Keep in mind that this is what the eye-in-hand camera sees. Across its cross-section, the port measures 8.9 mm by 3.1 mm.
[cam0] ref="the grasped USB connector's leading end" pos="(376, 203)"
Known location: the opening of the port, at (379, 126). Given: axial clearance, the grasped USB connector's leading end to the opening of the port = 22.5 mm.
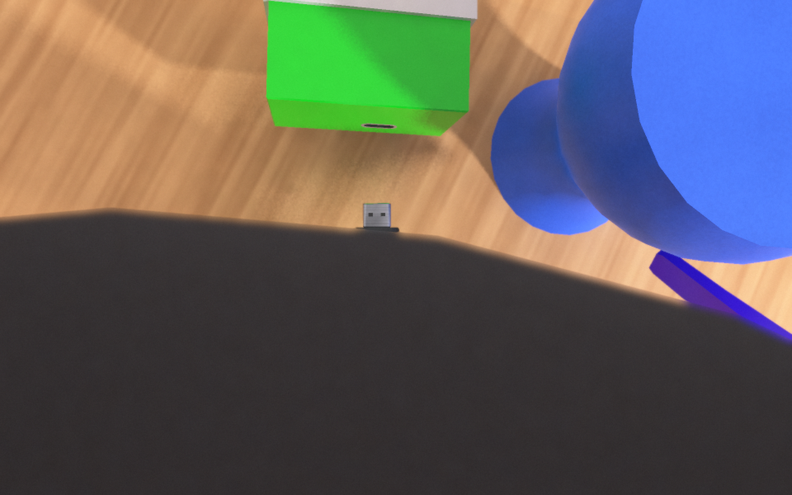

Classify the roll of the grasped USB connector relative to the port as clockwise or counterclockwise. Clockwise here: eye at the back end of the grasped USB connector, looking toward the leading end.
Counterclockwise
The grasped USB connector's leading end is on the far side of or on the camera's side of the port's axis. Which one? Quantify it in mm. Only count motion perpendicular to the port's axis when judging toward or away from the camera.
1.0 mm to the far side
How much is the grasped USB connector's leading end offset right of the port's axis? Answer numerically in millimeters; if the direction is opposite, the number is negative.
-0.1
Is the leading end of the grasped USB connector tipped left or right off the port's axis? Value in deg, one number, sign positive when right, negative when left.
-2
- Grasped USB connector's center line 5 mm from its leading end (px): (376, 220)
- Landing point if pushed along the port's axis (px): (378, 126)
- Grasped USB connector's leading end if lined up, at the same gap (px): (377, 203)
